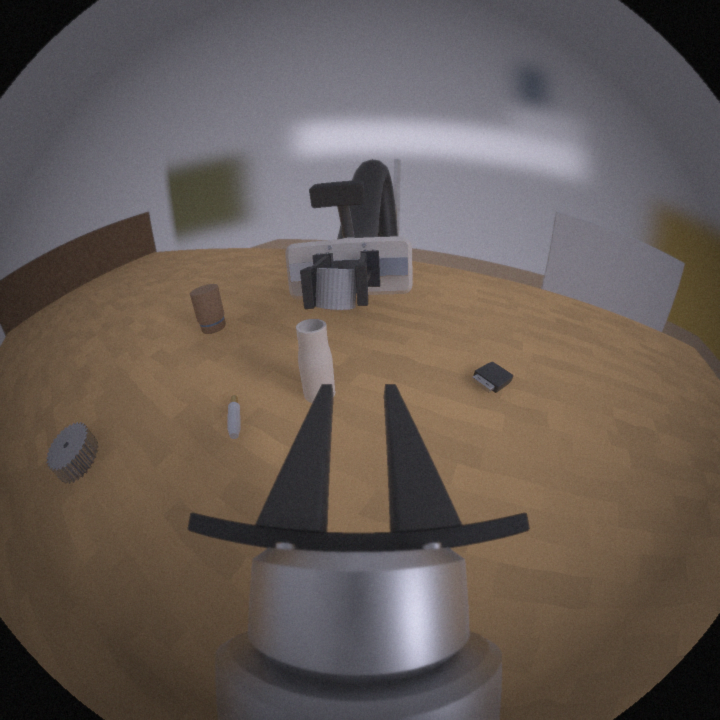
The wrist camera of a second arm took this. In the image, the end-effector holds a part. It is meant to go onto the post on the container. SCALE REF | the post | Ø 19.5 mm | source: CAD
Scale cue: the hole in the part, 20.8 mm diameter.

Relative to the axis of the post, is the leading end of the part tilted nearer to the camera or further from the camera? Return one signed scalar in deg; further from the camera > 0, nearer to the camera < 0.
-15

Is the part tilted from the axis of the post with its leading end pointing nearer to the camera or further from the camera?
Nearer

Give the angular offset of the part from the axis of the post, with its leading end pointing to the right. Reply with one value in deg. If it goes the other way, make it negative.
-7

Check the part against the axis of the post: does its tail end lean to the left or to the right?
Right

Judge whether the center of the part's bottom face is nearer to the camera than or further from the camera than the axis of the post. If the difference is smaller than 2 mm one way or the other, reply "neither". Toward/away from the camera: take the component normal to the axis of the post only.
Further

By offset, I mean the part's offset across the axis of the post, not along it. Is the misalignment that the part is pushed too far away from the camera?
Yes

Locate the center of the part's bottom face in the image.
(335, 306)

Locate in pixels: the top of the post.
(310, 325)

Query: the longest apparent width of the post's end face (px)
30 px

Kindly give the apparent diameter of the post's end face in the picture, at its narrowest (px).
14 px

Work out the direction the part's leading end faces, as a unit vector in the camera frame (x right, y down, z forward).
[-0.07, 0.94, 0.32]

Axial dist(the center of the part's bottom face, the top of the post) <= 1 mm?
No

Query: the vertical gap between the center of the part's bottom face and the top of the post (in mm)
9.4 mm

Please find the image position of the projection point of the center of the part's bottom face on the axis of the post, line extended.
(309, 312)

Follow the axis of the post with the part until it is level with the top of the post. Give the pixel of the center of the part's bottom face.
(336, 319)
